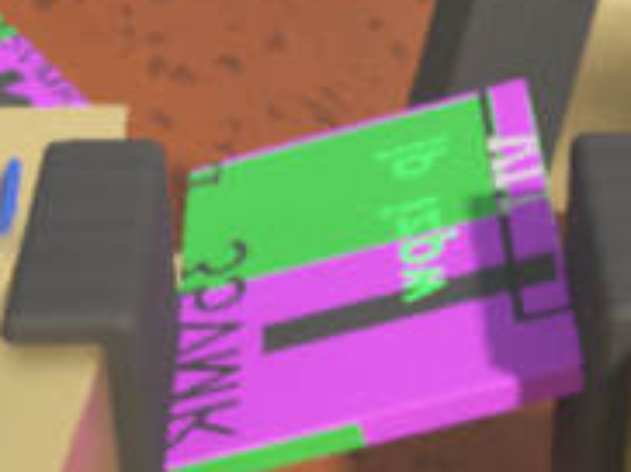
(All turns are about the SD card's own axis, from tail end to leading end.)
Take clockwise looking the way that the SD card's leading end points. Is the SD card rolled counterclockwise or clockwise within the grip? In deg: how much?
15.8° counterclockwise
